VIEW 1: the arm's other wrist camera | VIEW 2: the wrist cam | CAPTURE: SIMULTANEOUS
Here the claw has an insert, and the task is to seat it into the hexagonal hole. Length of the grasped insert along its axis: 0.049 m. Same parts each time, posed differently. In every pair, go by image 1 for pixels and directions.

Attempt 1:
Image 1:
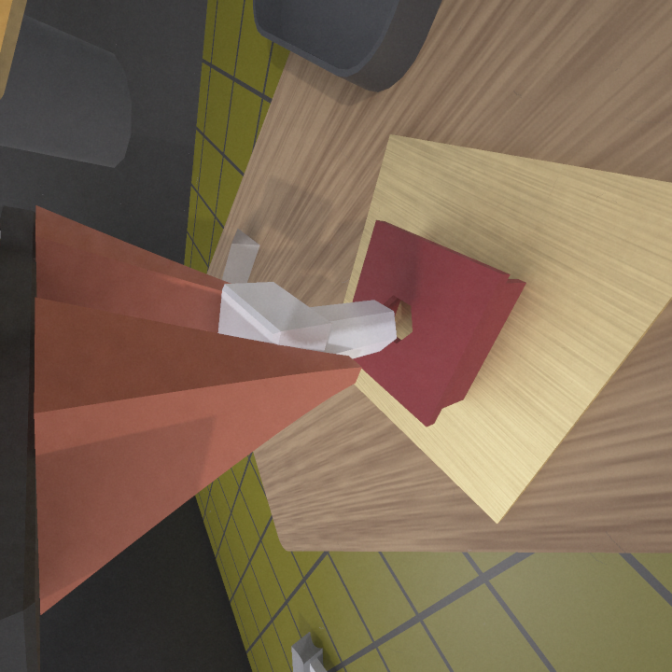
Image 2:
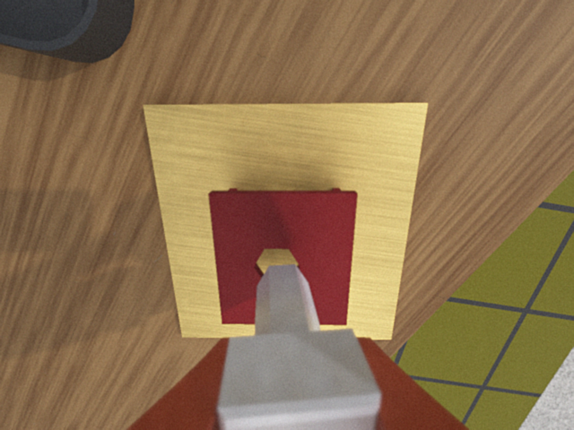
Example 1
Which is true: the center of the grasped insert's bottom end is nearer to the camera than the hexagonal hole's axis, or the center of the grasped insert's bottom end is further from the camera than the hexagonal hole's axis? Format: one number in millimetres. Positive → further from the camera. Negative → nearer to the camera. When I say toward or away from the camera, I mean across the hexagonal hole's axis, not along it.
-2
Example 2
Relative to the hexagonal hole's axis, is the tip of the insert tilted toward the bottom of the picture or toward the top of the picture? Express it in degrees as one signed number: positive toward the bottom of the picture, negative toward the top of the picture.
-2
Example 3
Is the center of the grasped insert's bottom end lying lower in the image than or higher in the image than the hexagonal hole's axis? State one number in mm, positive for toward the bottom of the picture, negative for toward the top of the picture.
1
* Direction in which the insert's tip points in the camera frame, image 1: [0.72, -0.15, 0.68]
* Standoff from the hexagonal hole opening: 11 mm

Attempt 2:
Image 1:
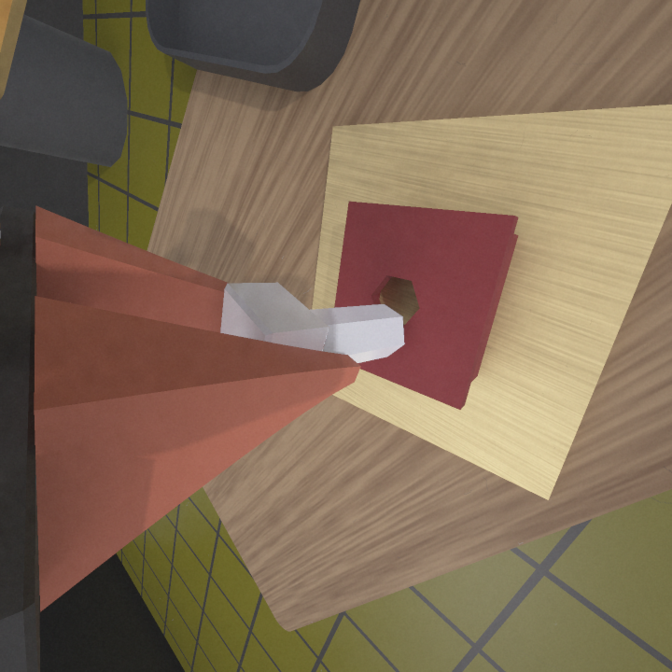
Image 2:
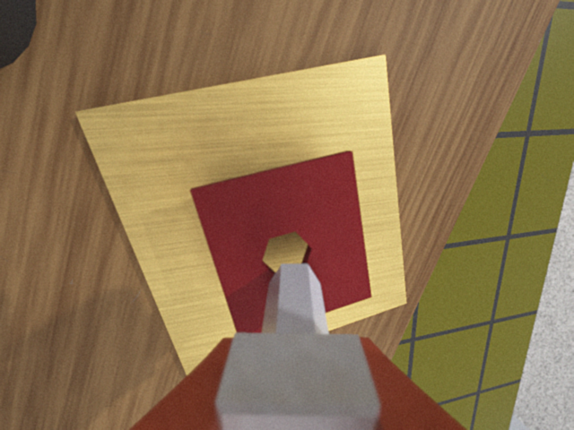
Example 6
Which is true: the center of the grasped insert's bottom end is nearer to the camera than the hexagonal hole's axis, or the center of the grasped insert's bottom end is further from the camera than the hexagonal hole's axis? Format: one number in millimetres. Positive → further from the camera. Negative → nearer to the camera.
4
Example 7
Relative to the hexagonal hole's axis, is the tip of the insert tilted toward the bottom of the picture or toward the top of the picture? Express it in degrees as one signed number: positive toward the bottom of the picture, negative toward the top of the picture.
6
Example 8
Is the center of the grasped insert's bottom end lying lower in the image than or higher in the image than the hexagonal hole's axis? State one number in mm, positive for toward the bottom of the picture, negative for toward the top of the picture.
8
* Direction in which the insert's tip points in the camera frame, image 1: [0.78, -0.11, 0.61]
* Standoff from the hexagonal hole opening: 2 mm

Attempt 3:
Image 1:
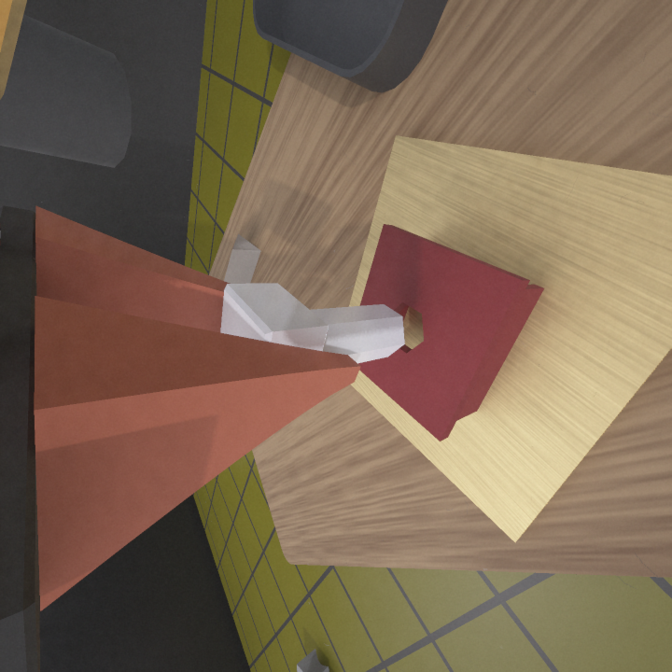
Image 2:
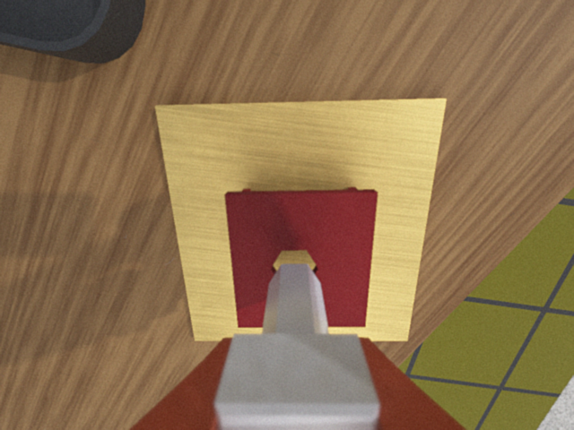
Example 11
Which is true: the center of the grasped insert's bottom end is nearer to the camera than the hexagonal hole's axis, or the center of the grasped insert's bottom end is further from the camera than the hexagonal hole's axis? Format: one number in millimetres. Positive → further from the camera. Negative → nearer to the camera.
0
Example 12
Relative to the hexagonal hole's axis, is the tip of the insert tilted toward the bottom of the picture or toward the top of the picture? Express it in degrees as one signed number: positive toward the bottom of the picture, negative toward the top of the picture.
0
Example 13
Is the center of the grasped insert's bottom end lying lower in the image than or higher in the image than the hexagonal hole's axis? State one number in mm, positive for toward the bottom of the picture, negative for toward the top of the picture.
0
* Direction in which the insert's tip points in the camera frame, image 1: [0.78, -0.11, 0.61]
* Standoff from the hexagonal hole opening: 9 mm
